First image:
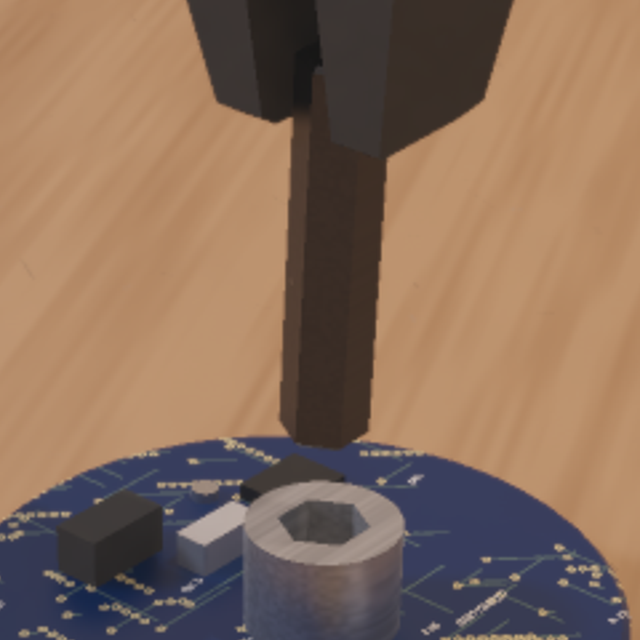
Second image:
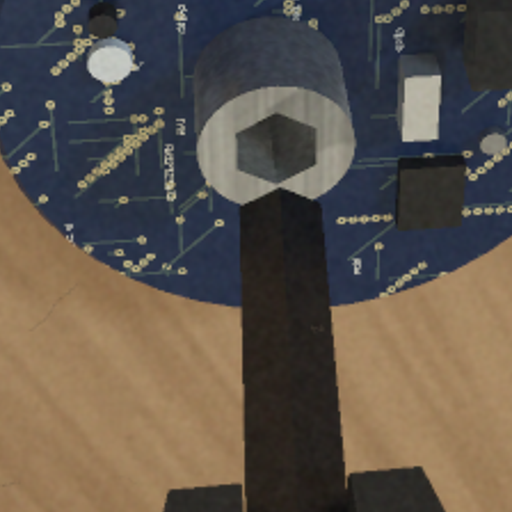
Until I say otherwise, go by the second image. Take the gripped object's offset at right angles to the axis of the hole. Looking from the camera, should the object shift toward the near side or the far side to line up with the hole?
Far side
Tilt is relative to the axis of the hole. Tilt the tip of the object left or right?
Left
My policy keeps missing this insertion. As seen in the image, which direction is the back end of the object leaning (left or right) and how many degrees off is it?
Left, 3 degrees
